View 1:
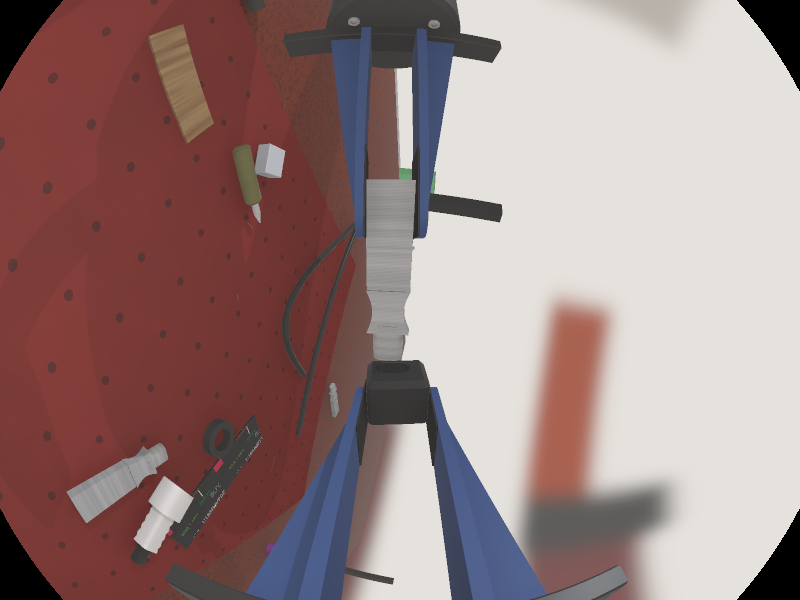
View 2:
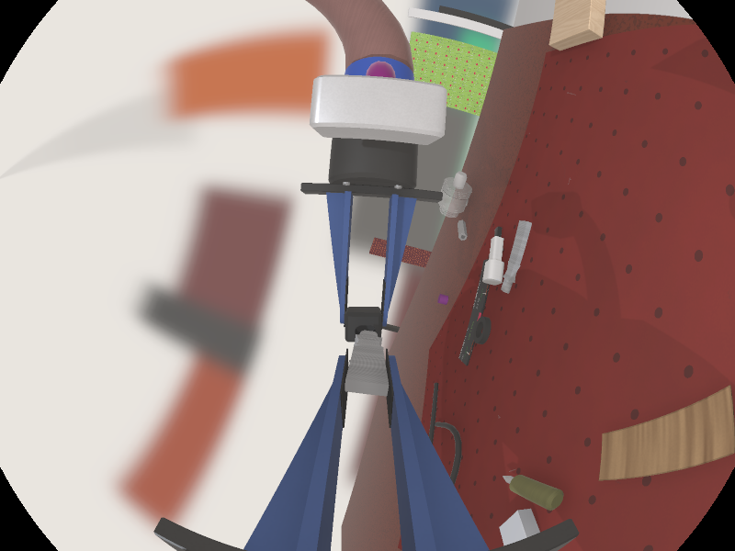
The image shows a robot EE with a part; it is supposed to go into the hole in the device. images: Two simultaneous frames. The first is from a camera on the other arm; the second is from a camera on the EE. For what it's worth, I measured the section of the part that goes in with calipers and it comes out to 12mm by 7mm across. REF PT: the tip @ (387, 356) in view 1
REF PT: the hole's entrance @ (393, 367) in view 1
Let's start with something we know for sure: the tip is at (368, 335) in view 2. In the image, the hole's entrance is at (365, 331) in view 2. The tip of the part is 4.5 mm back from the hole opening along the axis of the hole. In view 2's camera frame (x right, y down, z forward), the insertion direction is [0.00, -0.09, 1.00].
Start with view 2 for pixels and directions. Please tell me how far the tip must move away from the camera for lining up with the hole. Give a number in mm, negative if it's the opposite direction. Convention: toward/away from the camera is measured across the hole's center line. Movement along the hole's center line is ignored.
-1

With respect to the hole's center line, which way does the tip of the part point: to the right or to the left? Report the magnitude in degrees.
right, 1°

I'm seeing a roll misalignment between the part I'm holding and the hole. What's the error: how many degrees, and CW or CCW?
7° CW

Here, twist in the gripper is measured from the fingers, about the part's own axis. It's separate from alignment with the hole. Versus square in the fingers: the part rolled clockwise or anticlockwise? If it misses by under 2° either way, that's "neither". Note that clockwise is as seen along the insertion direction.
clockwise
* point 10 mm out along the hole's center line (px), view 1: (393, 345)
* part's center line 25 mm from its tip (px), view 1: (388, 298)
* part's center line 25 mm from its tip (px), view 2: (368, 349)
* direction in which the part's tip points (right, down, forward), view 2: [0.02, -0.09, 1.00]
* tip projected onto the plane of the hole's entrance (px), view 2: (368, 333)
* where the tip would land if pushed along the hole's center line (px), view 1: (387, 366)

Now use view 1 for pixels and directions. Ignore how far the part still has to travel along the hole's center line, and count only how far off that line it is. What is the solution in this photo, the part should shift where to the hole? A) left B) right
B
